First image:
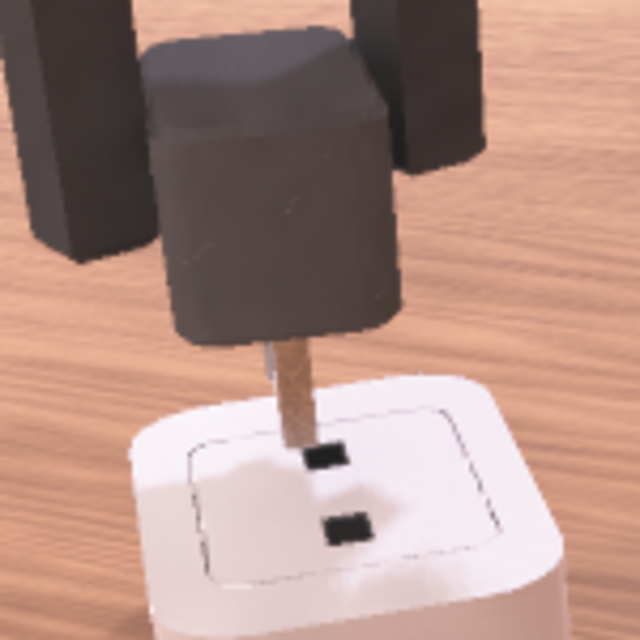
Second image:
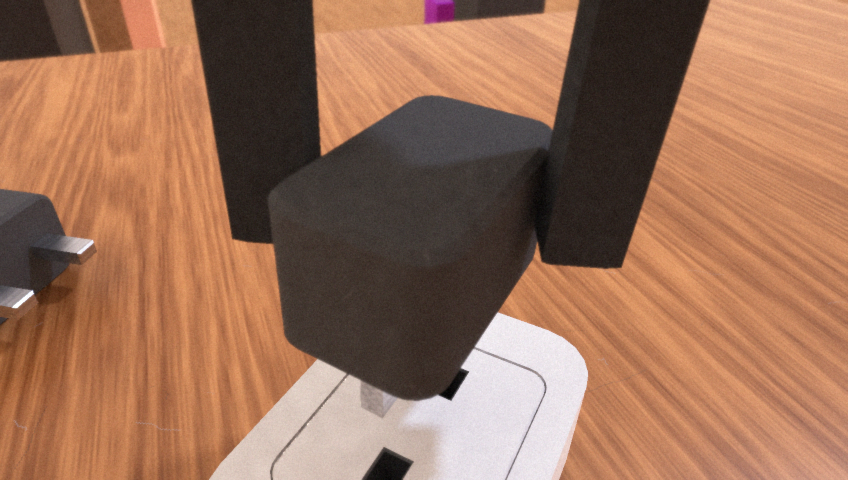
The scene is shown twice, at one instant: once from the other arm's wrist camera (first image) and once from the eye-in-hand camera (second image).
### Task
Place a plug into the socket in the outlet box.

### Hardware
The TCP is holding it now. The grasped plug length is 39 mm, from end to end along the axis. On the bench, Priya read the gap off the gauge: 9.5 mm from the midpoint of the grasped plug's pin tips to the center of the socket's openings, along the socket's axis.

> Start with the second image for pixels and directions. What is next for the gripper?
Tilt the plug's top 2 degrees left, pivoting on its lower end. Shift the plug 0.7 mm right and 6.5 mm towards the camera. Then guide it straight in.

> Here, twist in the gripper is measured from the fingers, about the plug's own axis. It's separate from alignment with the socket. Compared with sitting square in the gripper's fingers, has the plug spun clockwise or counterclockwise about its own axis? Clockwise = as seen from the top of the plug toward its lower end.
clockwise

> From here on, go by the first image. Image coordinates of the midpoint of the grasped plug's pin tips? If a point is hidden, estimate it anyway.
[290, 406]

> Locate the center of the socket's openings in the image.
[336, 491]

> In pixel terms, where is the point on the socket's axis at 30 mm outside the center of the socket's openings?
[302, 248]

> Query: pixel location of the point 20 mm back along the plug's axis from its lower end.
[273, 242]

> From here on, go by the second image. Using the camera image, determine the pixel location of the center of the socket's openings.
[418, 422]

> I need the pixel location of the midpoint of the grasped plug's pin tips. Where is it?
[416, 356]

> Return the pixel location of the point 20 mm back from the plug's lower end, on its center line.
[422, 266]

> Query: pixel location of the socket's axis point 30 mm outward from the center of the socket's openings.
[422, 289]

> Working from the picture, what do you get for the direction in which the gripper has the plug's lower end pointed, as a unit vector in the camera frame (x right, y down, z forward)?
[-0.05, 0.81, 0.58]

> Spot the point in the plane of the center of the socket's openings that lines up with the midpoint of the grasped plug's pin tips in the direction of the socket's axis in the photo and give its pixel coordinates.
[415, 393]

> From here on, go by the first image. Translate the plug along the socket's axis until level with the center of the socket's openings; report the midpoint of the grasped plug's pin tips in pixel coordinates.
[301, 478]

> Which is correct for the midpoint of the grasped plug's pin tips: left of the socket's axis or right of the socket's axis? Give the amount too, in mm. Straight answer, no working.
4.0 mm left

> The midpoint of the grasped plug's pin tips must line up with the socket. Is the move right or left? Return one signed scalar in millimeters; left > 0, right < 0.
-4.0
